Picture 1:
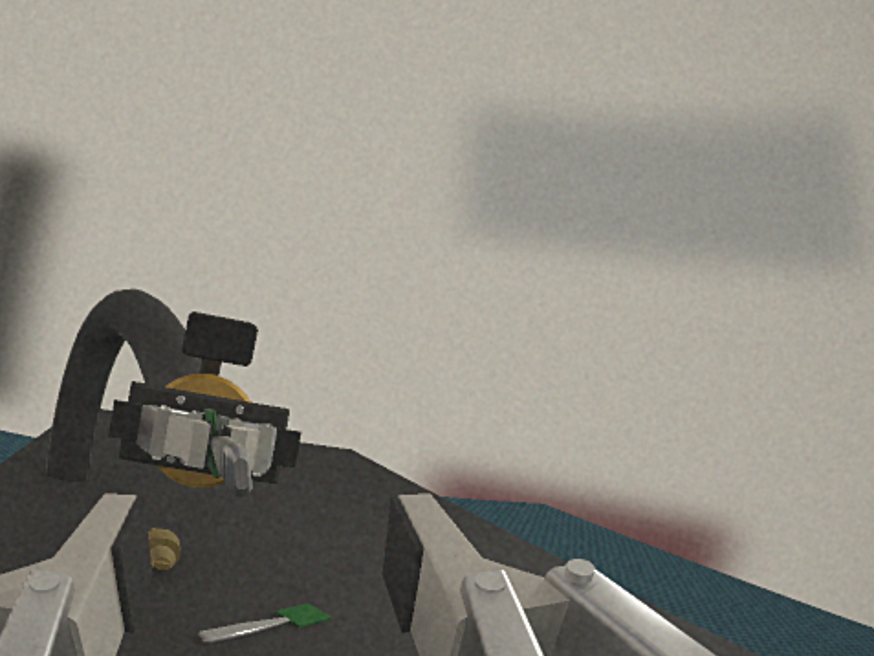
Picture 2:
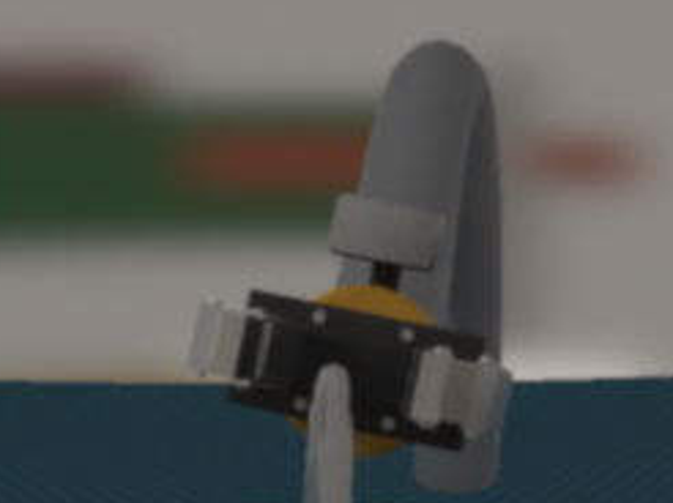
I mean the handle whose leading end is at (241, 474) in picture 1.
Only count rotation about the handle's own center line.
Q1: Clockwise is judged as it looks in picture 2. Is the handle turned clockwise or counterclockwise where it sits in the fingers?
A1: clockwise
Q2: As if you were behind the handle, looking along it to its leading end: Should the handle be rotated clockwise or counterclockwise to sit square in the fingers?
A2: counterclockwise
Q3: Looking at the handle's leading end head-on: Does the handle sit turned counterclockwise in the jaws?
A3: yes
